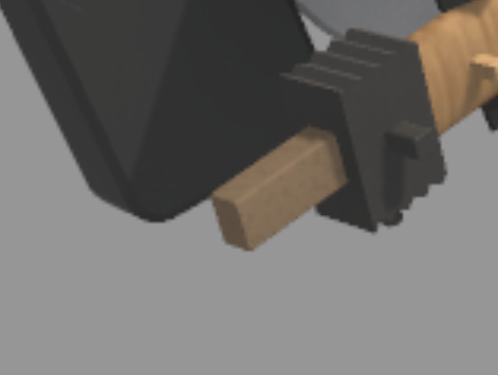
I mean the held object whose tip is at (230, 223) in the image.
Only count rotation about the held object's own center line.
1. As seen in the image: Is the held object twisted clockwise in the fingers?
Yes
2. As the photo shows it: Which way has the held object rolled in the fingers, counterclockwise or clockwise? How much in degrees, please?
Clockwise, 15 degrees
